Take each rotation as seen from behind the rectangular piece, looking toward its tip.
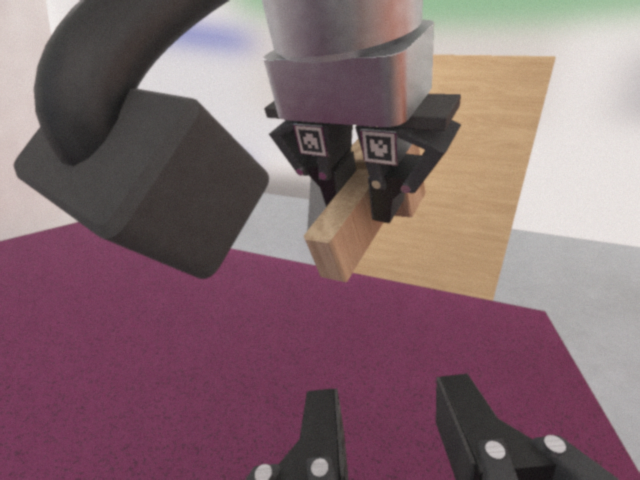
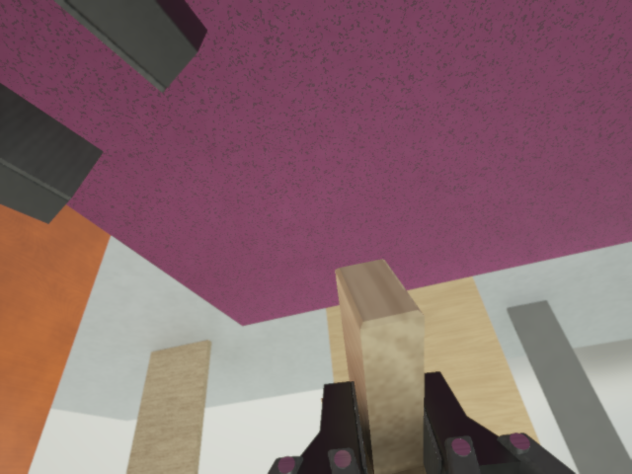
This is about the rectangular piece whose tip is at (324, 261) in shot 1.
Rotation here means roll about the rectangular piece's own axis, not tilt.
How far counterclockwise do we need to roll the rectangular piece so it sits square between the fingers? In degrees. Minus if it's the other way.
8

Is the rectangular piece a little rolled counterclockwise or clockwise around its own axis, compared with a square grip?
Clockwise

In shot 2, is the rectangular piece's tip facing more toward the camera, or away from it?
Toward
